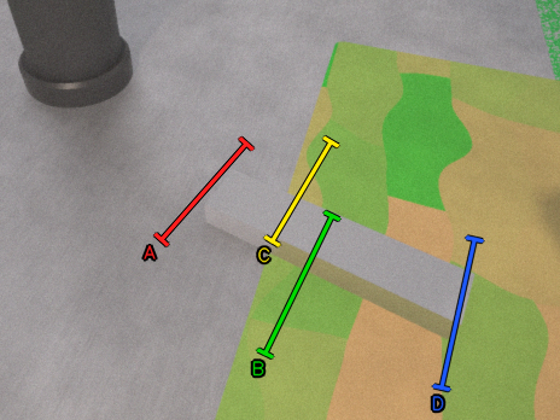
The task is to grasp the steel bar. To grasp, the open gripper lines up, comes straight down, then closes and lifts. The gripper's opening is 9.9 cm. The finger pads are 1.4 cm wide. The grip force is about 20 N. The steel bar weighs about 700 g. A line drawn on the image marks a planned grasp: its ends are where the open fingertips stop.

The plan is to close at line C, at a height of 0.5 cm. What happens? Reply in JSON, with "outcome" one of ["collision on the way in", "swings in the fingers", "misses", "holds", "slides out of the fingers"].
{"outcome": "collision on the way in"}
